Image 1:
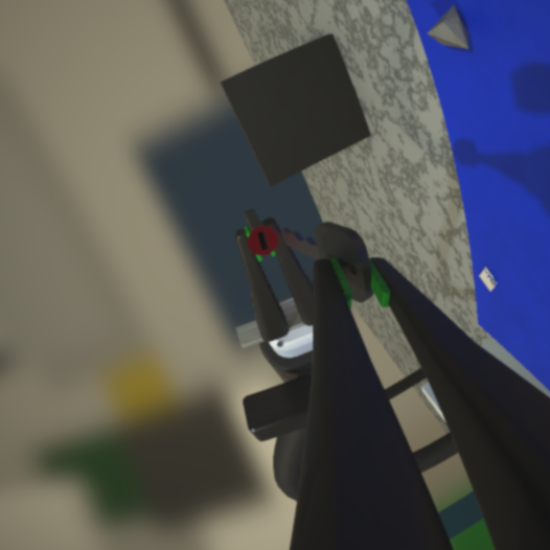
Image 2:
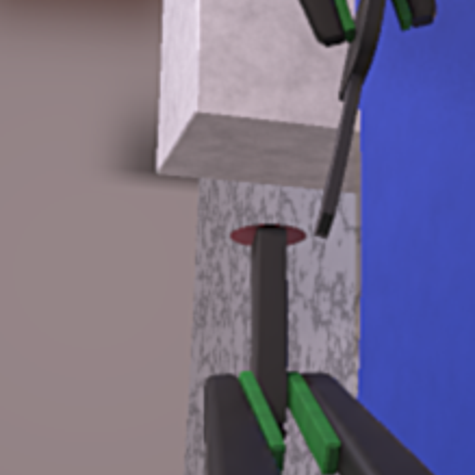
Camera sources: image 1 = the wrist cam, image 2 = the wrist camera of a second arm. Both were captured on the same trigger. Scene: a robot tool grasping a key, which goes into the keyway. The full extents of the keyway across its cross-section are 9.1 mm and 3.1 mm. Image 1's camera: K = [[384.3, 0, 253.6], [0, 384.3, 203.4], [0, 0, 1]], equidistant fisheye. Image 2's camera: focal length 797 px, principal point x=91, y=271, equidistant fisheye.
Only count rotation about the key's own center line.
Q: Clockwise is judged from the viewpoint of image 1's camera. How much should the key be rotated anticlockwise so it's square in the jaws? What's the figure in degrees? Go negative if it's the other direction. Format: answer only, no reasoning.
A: -15.9

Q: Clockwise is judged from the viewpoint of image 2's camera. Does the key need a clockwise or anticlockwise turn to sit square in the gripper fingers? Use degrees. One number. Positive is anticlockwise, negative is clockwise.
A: 15.9

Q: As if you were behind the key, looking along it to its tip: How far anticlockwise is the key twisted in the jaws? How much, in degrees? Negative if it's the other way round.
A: 15.9
